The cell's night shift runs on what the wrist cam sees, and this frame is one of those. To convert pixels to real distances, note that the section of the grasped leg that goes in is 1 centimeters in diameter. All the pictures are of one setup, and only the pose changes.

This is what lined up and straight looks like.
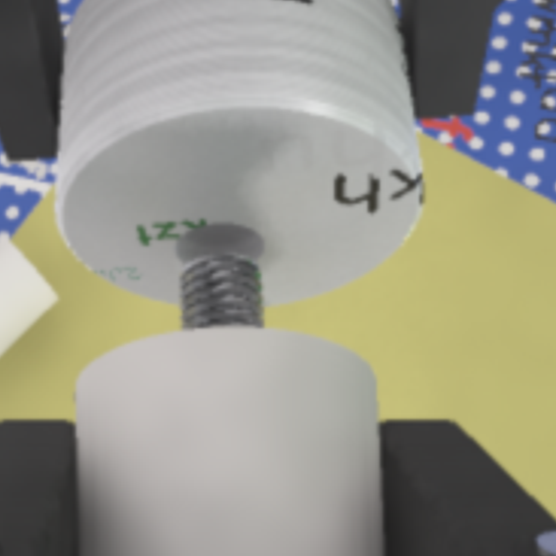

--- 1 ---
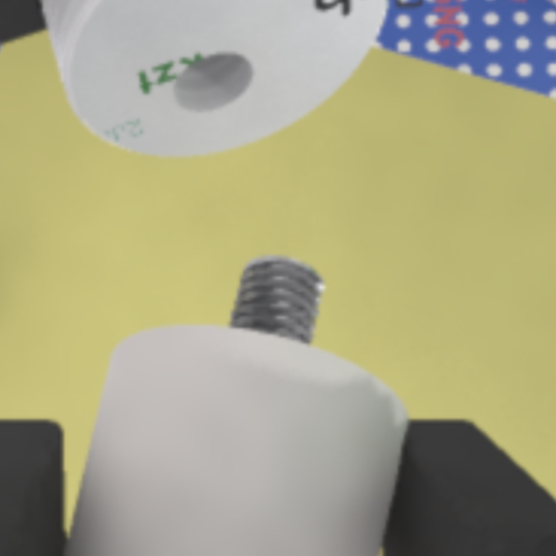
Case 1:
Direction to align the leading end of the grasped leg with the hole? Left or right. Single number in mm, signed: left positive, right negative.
0.1

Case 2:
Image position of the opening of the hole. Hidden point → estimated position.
[213, 83]

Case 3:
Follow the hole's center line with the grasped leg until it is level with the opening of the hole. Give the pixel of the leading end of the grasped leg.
[213, 83]
